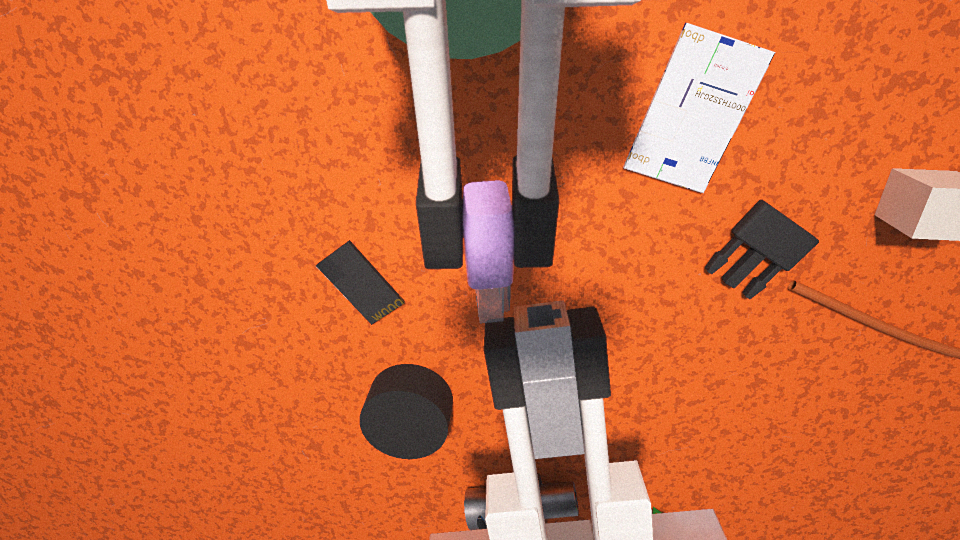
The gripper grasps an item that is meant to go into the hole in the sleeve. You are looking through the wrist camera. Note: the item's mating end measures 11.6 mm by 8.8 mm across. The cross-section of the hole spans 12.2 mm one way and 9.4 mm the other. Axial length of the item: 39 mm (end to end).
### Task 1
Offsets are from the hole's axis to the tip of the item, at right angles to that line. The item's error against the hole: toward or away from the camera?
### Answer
Away
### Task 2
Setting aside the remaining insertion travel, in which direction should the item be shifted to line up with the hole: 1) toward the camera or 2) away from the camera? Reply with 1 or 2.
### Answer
1
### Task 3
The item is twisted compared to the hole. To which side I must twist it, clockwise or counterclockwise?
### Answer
Clockwise
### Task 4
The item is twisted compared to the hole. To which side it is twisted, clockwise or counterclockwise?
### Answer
Counterclockwise
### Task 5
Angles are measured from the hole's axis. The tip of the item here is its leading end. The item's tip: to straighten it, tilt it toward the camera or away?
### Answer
Toward, by 24°.
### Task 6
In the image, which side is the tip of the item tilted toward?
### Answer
Left
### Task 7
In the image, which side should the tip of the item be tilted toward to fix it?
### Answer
Right
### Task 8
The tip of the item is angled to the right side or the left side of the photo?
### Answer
It is angled to the left side.
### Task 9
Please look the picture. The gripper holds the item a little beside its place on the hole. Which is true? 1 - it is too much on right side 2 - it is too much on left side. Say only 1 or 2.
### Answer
2
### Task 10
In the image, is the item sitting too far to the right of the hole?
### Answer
No
